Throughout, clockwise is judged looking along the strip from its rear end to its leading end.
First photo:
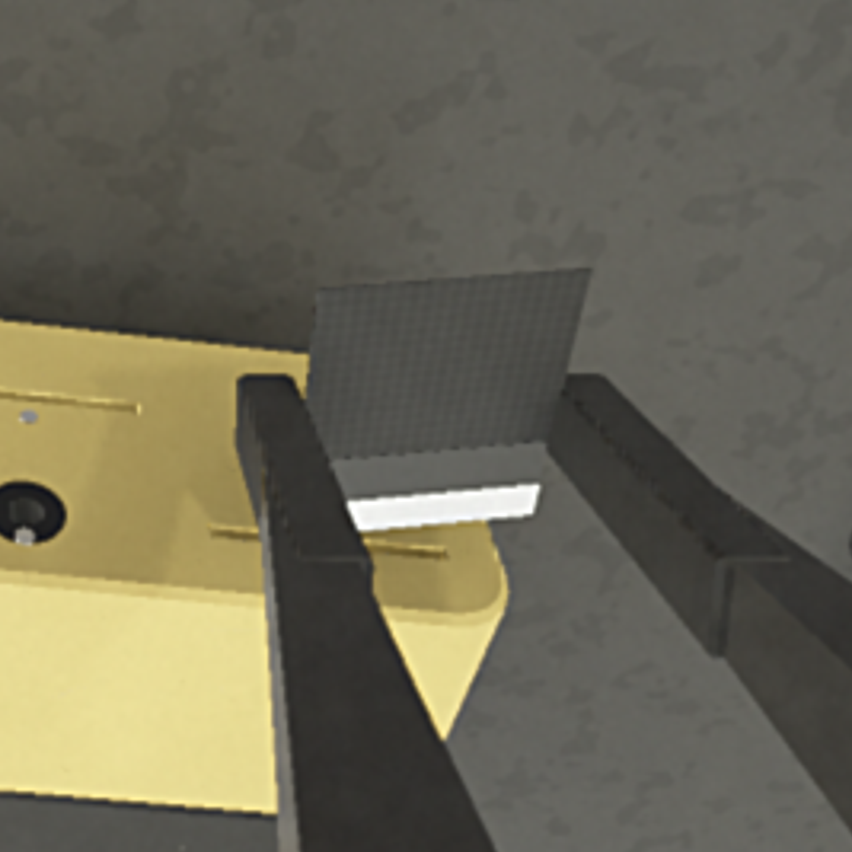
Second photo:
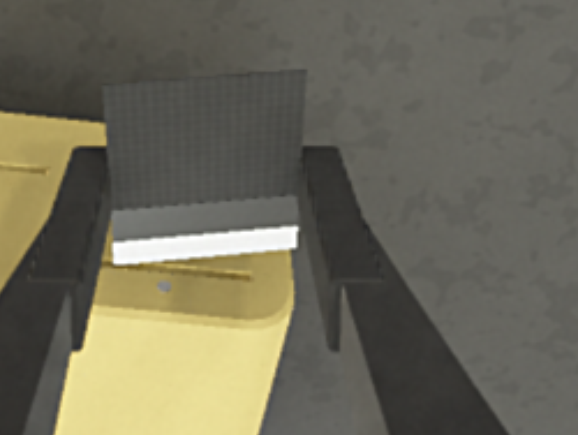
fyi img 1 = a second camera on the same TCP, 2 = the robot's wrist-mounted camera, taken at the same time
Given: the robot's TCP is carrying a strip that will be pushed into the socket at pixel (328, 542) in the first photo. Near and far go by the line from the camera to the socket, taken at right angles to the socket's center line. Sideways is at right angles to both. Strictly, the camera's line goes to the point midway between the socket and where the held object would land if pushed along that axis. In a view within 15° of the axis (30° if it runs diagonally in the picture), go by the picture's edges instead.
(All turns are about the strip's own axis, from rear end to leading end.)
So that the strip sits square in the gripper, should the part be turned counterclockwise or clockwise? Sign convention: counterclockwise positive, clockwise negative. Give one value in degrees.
-7
